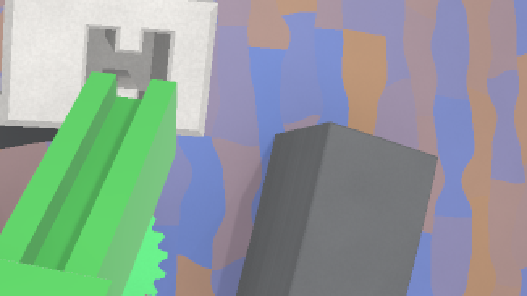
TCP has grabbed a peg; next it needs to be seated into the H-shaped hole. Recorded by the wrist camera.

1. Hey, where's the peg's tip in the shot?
(135, 111)
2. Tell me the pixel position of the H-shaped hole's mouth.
(127, 71)
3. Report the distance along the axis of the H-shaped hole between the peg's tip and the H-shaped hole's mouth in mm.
Can't tell exactly from nearly end-on: roughly 9 to 31 mm. A side view would help.
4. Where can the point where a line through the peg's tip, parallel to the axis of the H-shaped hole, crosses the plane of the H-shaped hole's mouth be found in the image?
(124, 90)
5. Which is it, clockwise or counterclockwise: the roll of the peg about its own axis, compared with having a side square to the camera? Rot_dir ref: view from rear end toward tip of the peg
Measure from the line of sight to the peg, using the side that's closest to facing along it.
counterclockwise
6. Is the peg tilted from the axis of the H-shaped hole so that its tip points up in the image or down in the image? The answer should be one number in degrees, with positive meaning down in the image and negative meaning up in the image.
-20
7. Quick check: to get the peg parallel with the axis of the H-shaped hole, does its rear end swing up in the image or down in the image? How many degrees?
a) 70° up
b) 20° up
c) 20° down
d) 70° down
b
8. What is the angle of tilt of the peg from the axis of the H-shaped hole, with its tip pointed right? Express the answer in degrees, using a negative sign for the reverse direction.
20
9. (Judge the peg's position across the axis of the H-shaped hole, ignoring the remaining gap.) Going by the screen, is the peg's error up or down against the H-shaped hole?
The error is down on the screen.
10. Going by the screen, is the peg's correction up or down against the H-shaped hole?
The correction is up on the screen.
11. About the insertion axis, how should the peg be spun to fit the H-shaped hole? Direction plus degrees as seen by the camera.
CW 5°
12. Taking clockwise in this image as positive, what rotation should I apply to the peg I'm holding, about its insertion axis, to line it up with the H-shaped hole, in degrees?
+5°
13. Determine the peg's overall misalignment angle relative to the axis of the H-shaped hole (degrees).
29°
